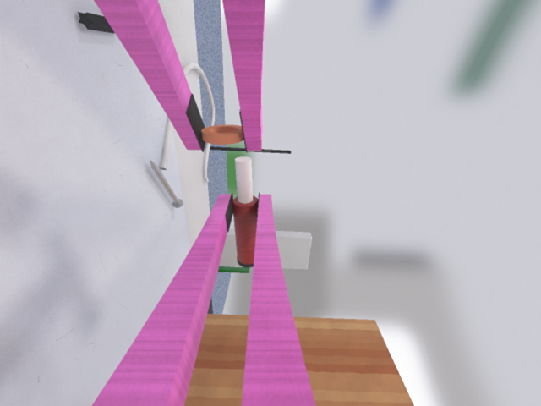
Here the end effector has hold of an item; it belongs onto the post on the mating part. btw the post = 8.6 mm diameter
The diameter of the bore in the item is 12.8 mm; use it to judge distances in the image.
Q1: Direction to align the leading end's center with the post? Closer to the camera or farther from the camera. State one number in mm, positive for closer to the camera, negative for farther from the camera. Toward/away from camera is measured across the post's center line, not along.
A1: -7.2
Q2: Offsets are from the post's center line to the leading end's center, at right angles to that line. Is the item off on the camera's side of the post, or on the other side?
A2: the camera's side
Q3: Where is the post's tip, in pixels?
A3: x=243, y=159
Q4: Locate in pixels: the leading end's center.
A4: x=224, y=138
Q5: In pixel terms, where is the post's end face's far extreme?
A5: x=242, y=156
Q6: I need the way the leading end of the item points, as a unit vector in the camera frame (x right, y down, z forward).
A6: [0.00, 0.85, 0.52]
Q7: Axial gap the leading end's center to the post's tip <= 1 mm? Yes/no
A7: No
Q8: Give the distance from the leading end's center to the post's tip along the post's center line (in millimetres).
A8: 12.4
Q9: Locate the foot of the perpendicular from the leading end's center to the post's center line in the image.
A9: x=241, y=134
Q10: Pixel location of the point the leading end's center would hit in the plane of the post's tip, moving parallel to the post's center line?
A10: x=227, y=164
